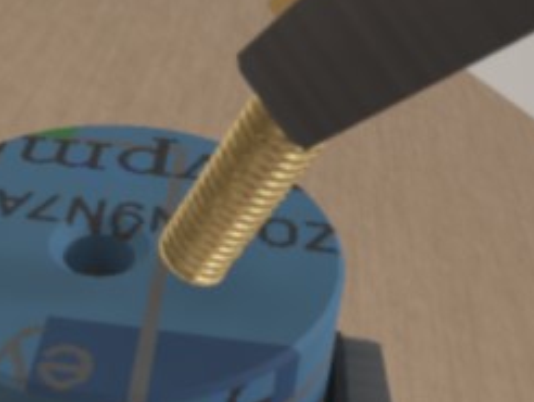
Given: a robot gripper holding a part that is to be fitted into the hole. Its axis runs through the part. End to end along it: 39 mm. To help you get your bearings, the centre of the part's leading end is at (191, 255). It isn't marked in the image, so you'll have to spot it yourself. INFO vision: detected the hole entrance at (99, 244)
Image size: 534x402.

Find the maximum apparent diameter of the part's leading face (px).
74
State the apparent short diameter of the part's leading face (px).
51
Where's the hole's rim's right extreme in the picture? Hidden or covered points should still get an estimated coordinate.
(135, 246)
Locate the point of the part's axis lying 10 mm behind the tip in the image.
(233, 196)
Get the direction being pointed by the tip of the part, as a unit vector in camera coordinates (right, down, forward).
[-0.35, 0.68, 0.64]
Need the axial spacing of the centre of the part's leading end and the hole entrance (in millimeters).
4.1
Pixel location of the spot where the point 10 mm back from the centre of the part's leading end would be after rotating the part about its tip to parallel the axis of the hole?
(197, 175)
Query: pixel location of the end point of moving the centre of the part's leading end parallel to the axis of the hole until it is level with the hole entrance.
(189, 286)
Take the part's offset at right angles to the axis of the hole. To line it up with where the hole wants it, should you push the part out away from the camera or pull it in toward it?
Push out
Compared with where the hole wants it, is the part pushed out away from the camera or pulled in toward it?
Pulled in
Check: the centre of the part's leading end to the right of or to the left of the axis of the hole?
right
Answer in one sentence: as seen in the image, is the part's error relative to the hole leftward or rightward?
Its error is rightward.
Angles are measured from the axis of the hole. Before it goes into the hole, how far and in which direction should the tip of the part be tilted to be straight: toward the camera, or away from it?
13° toward the camera
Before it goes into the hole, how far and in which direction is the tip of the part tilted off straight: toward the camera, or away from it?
13° away from the camera
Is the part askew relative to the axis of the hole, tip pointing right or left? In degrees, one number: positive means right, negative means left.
-20
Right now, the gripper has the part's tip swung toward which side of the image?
Left
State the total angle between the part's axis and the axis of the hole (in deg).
24
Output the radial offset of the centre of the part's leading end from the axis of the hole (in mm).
12.1
